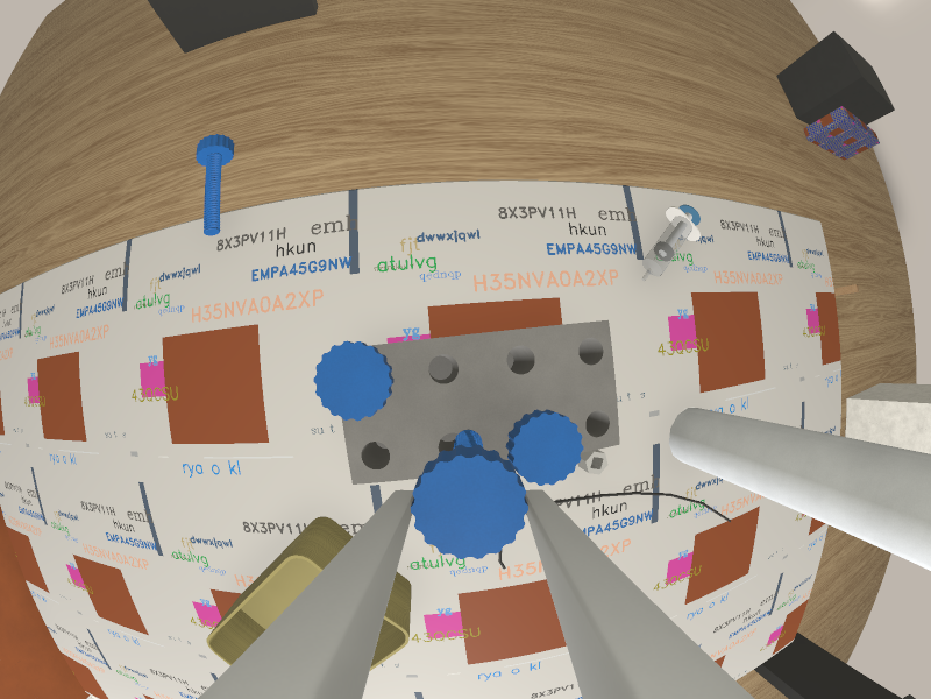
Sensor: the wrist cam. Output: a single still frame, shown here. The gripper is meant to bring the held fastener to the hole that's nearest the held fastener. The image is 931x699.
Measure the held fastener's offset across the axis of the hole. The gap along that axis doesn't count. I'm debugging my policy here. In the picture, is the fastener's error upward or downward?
Upward
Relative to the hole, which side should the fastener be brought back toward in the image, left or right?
Left
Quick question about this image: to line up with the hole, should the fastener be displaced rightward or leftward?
It should be displaced leftward.
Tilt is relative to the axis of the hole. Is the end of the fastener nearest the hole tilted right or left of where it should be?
right
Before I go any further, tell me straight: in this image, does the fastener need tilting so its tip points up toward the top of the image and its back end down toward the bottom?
No
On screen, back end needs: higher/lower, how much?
Higher, 2°
